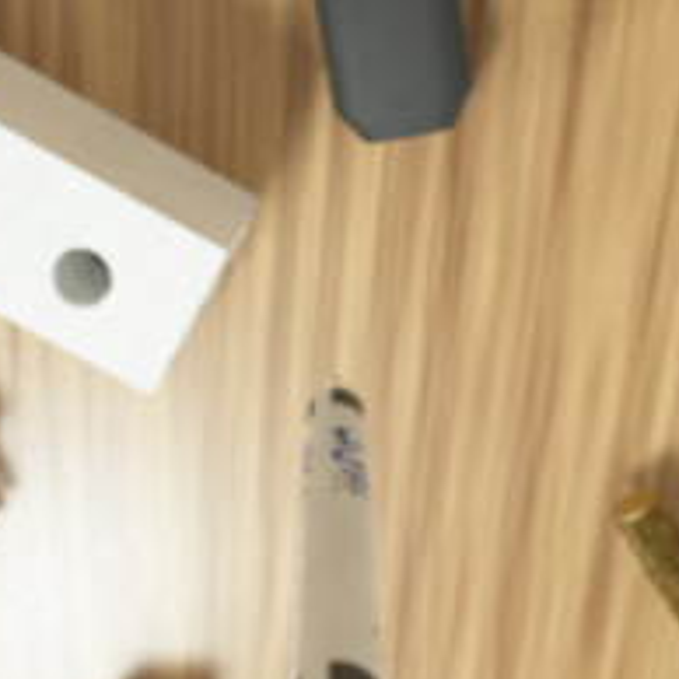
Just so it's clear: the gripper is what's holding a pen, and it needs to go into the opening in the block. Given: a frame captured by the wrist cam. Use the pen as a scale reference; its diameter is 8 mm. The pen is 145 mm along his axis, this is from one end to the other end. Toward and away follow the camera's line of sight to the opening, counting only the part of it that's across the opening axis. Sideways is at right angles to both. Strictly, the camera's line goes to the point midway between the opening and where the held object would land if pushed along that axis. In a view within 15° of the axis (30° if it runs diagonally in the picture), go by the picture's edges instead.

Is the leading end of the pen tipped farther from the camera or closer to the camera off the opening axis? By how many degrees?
4 degrees farther

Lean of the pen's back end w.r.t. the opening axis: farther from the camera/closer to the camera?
Closer

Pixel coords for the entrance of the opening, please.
[81, 277]

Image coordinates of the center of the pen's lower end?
[336, 377]

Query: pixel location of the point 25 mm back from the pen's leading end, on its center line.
[336, 437]

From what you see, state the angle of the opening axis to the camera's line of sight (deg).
22

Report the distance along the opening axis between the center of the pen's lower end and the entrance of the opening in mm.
11.9 mm

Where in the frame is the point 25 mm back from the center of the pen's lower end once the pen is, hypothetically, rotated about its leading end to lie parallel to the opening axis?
[320, 441]

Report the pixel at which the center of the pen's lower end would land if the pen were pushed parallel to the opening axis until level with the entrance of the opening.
[342, 352]
